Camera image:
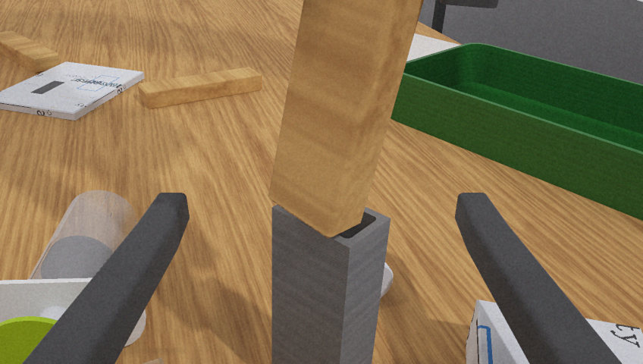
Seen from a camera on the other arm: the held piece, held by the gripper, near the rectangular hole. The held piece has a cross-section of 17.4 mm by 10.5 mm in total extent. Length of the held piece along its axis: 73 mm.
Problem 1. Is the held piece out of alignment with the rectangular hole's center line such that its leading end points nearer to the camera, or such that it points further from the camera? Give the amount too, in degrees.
2° nearer
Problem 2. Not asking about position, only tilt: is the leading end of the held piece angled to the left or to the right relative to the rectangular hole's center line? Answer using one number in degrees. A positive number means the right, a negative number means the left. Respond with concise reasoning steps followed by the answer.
Leading end at (313, 213)
30 mm back along its center line: (345, 71)
If it were straight, that would be at (319, 69)
The difference has a component of 26.6 px to the right
At about 5.69 px/mm, that's 26.6 / 5.69 = 4.7 mm
Its tail end leans asin(4.7 / 30) = 9° that way, so its leading end points to the left
Final answer: -9
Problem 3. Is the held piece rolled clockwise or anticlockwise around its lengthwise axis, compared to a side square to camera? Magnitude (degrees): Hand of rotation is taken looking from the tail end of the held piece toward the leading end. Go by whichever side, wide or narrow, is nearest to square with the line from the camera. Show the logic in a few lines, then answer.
Across its leading end, its midline runs from (286, 196) to (341, 231)
Square to the camera, that would run from (276, 204) to (349, 221)
So it's rolled about 35° clockwise
Final answer: 35° clockwise
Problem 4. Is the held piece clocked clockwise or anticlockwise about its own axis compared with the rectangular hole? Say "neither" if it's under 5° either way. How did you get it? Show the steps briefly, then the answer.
Across its leading end, its midline runs from (286, 196) to (341, 231)
Matched to the rectangular hole, that would run from (285, 196) to (342, 231)
So it's rolled about 2° clockwise
Final answer: neither
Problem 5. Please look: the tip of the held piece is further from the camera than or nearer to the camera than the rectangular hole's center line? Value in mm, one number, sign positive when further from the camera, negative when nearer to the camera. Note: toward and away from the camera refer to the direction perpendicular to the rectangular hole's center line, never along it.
-6.9
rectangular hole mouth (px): (330, 212)
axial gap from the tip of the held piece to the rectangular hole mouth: 4.1 mm
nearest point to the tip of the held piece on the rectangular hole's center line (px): (331, 196)
